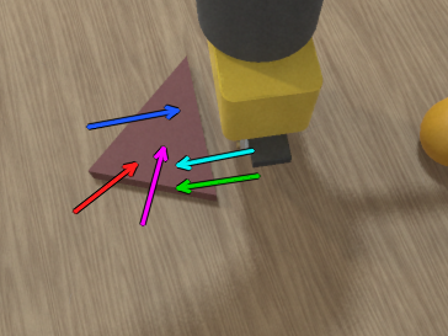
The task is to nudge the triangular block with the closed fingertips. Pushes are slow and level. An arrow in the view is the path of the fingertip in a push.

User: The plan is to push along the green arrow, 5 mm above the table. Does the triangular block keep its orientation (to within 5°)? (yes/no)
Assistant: no
